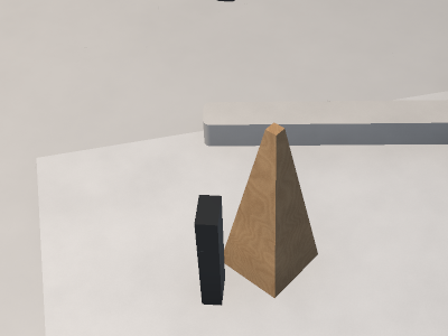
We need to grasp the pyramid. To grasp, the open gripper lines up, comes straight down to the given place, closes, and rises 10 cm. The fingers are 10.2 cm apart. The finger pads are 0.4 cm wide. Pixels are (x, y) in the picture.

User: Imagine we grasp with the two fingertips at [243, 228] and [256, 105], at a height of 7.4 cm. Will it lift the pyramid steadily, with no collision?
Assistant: No.
